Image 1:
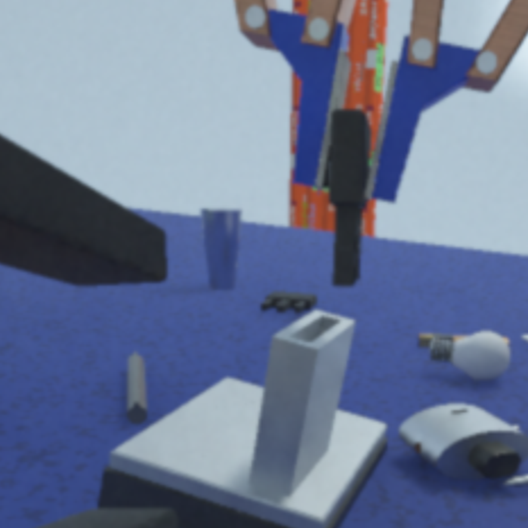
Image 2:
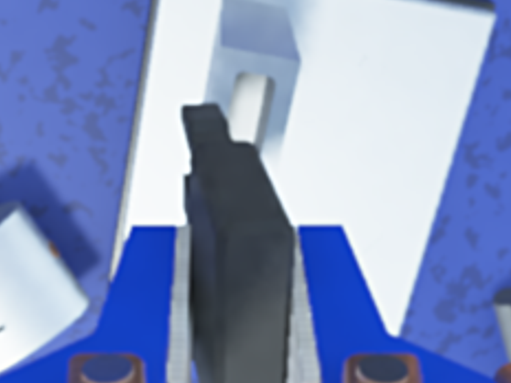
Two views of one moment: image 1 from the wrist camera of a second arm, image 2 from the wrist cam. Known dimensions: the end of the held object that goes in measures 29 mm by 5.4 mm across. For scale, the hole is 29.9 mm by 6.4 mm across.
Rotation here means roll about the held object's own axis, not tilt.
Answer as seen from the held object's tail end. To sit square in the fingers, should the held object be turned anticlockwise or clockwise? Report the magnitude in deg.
0 degrees
